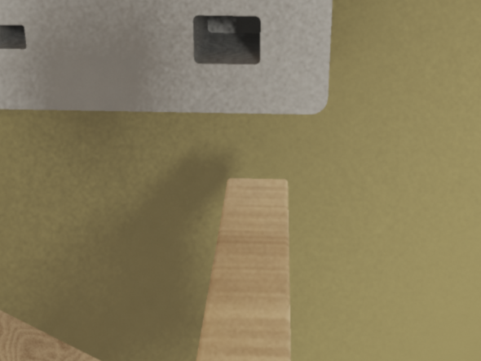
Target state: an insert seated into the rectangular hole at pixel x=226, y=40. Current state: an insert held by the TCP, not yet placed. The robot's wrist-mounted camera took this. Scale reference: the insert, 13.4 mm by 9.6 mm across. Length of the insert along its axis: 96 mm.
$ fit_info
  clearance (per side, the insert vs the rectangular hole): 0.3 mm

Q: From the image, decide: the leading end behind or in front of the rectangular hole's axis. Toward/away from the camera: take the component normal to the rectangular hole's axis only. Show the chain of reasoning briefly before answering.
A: Leading end at (257, 197), rectangular hole at (226, 40)
Gap along the axis ≈ 1.0 mm
Pushed straight in, it lands at (257, 196)
Its miss has a component of 148.9 px away from the viewer
Scale that way ≈ 4.43 px/mm
Offset = 148.9 / 4.43 = 33.6 mm
Answer: behind

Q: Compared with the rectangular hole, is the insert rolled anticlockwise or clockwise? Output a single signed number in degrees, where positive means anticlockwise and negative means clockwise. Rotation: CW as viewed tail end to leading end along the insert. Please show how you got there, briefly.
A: Across its leading end, its midline runs from (229, 197) to (285, 198)
Matched to the rectangular hole, that would run from (229, 197) to (285, 198)
So it's rolled about 0°
Answer: 0

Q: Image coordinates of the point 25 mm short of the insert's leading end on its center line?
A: (253, 248)

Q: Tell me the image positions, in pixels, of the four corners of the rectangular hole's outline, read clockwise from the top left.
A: (192, 15), (260, 16), (260, 64), (193, 63)

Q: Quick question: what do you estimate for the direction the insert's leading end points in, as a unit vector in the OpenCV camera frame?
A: [0.03, -0.40, 0.92]

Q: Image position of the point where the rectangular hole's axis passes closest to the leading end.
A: (226, 41)

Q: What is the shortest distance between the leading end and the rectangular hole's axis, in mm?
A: 35.6 mm
